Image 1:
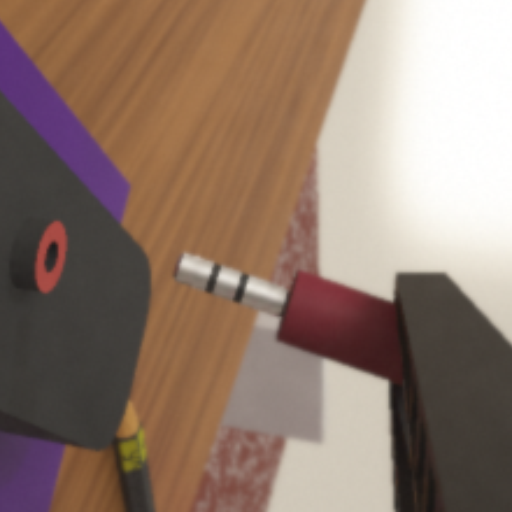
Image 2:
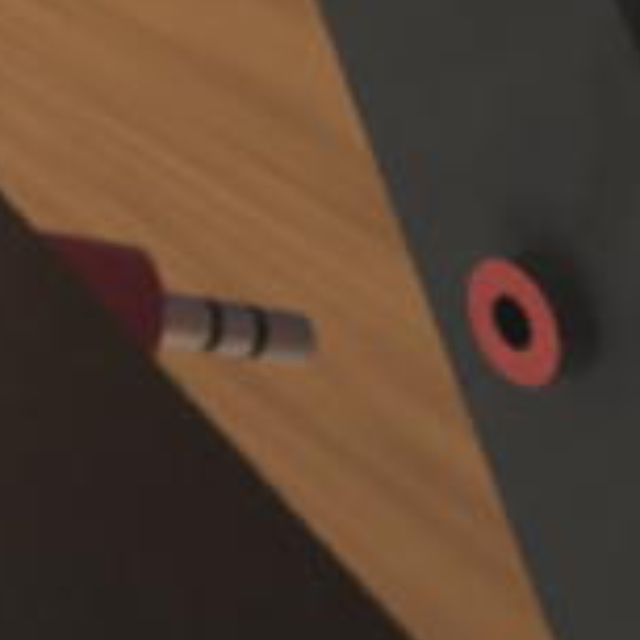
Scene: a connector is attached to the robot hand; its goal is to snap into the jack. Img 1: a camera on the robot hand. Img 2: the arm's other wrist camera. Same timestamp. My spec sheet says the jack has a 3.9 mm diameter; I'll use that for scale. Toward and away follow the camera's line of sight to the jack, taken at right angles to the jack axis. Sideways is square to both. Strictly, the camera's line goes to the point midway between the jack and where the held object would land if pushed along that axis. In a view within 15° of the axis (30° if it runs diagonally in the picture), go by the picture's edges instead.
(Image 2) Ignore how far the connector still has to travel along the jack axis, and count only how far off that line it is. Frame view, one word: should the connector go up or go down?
down
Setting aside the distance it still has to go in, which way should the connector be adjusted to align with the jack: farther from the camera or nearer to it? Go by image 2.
Nearer
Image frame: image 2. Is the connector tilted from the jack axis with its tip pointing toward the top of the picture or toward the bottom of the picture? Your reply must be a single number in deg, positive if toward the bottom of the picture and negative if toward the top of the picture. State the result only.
16.0
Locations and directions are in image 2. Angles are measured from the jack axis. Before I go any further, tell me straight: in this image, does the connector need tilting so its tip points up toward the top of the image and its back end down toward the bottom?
Yes
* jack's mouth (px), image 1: [51, 256]
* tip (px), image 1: [176, 265]
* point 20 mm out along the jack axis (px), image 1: [208, 281]
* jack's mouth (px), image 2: [512, 322]
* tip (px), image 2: [305, 339]
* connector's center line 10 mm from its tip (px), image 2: [179, 319]
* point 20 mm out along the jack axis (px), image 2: [265, 373]
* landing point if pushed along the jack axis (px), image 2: [489, 302]
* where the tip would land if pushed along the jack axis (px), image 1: [59, 247]
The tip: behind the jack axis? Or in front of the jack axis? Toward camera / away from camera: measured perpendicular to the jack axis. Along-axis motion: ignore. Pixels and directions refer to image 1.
behind
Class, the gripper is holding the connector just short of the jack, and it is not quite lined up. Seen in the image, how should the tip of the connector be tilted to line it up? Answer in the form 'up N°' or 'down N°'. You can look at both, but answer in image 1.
down 10.3°
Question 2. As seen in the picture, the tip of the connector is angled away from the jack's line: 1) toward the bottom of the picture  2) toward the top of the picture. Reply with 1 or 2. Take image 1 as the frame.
2
